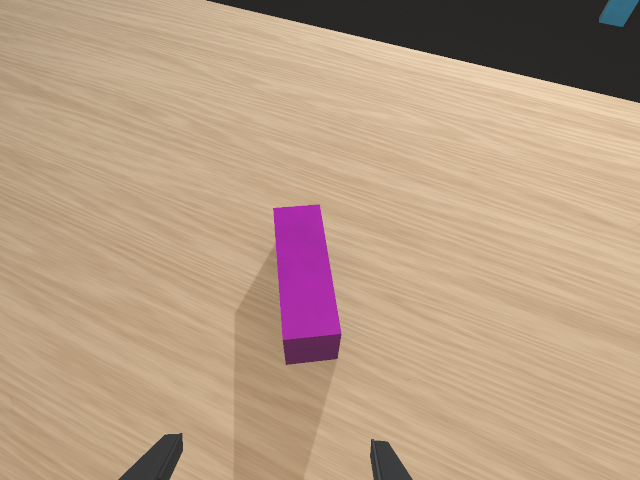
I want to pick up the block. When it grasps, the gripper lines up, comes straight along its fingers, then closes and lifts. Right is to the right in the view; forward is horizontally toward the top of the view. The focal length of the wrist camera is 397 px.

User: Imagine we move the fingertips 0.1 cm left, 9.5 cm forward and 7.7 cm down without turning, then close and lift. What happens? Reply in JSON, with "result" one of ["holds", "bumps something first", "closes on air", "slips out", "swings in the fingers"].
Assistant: {"result": "holds"}

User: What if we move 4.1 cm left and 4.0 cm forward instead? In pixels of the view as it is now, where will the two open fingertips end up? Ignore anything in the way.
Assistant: (87, 313) and (243, 318)
